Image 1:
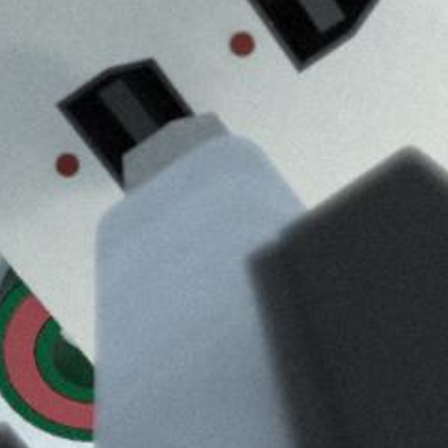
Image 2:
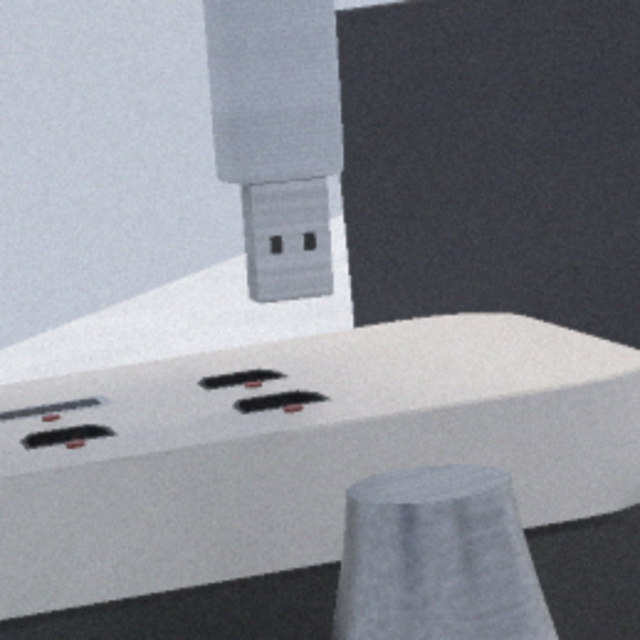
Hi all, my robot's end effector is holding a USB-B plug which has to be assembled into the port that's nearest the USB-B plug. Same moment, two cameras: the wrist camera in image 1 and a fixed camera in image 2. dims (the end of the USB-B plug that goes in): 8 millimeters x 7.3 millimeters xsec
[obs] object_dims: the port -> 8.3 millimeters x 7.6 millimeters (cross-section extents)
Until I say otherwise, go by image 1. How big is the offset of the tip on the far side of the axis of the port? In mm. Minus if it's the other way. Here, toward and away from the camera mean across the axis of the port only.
1
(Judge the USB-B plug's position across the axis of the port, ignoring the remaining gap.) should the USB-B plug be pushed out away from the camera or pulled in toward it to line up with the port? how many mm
pulled in toward the camera, 1 mm
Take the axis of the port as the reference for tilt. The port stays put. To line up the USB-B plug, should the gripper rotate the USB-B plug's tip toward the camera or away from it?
Rotate the tip 2° away from the camera.
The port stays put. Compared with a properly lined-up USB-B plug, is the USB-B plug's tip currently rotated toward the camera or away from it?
The tip is rotated 2° toward the camera.
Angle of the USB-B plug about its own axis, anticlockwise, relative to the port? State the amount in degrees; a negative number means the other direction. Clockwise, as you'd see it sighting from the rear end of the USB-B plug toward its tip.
1
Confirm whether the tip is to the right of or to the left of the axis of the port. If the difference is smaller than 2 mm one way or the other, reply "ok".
Right
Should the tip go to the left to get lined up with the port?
Yes
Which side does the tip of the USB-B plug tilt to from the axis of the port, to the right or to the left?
Left
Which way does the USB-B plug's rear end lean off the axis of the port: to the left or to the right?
Right
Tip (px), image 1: (195, 166)
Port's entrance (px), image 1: (132, 119)
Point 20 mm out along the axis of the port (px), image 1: (131, 214)
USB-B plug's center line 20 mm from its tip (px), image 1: (219, 294)
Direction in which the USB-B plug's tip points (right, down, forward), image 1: [-0.01, -0.39, 0.92]
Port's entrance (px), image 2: (277, 401)
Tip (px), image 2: (287, 296)
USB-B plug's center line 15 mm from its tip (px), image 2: (277, 147)
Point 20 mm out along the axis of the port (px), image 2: (256, 203)
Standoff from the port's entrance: 10 mm
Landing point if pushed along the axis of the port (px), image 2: (297, 391)
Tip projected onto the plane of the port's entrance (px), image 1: (189, 124)
